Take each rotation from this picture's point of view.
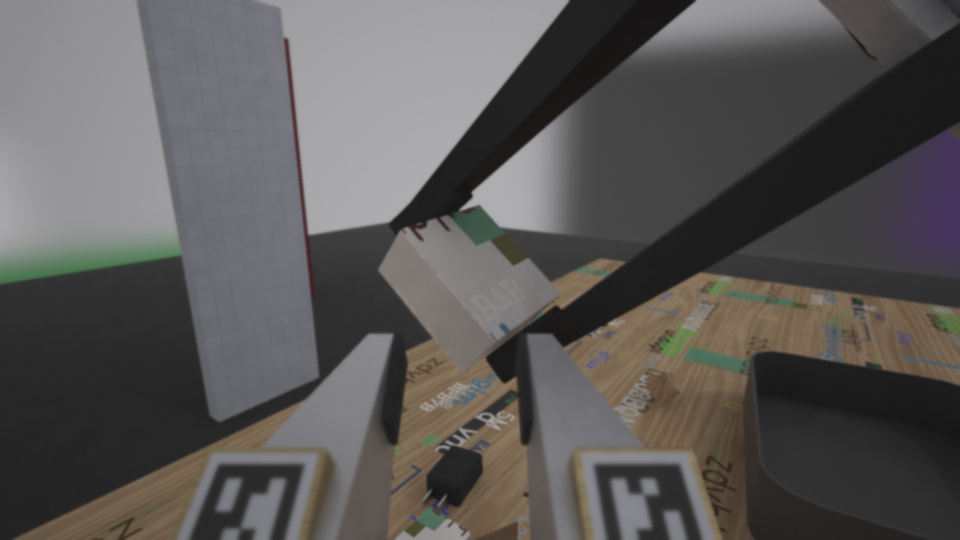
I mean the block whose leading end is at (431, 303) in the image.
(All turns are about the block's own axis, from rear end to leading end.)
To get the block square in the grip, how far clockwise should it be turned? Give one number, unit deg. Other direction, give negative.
+6
